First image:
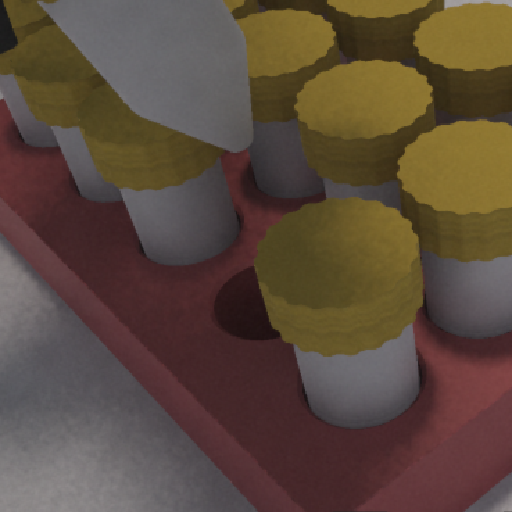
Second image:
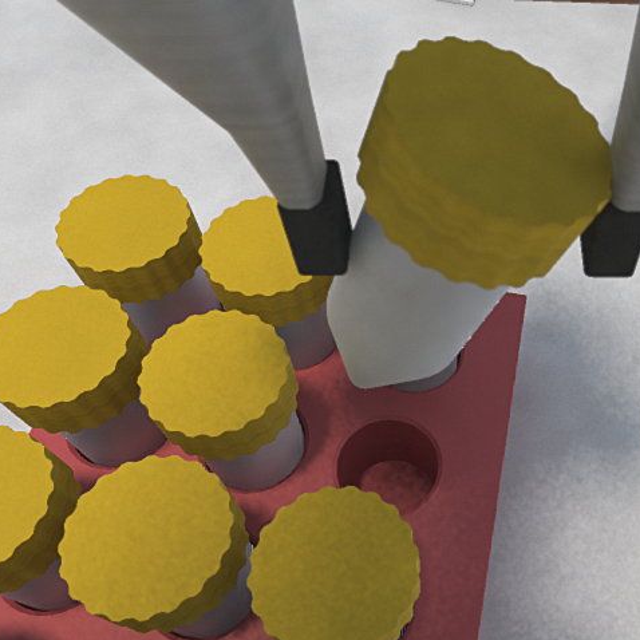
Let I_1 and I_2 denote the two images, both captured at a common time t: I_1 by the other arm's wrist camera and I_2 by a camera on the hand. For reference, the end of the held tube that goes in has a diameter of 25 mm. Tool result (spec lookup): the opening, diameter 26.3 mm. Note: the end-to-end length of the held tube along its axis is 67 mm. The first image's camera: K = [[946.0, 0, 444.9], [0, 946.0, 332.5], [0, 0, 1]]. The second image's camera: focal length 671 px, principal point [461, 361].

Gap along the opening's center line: 44.1 mm
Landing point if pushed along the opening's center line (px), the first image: [280, 292]
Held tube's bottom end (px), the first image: [239, 139]
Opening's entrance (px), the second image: [387, 464]
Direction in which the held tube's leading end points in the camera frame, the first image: [0.27, 0.43, 0.86]
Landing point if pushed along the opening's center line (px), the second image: [377, 458]
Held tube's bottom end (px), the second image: [363, 374]
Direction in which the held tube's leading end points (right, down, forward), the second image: [-0.38, 0.47, 0.80]
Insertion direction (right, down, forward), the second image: [-0.04, 0.51, 0.86]
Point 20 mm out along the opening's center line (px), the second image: [382, 431]
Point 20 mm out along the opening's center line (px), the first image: [249, 232]
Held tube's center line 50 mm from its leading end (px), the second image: [454, 215]
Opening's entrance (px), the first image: [268, 296]
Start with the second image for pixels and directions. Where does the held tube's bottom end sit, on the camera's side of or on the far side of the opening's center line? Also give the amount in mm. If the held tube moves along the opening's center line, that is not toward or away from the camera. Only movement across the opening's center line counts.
Far side, 2.1 mm
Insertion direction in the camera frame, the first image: [0.06, 0.67, 0.74]
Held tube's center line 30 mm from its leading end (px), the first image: [162, 36]
